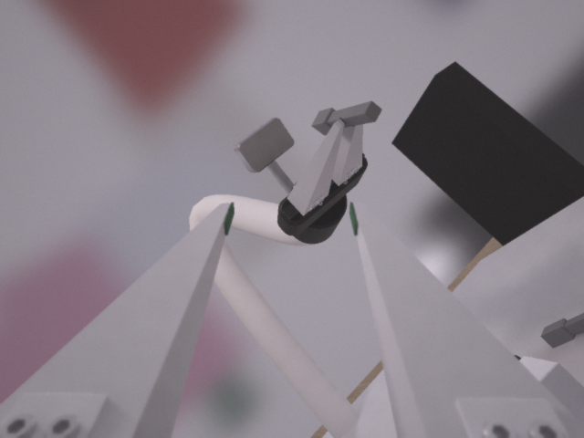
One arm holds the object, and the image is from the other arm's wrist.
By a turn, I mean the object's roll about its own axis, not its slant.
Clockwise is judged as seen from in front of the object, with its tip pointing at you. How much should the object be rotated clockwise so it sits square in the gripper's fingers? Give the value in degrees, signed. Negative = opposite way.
22
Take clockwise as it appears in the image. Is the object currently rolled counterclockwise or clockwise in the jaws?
Counterclockwise
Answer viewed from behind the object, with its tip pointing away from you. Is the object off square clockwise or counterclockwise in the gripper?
Clockwise
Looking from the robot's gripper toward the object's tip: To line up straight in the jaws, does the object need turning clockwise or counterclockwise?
Counterclockwise
